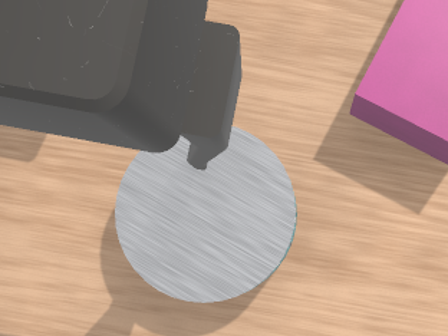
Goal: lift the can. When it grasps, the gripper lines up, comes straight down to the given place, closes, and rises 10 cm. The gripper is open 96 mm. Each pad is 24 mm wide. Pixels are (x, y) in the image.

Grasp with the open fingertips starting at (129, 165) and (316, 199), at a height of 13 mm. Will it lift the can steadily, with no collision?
Yes
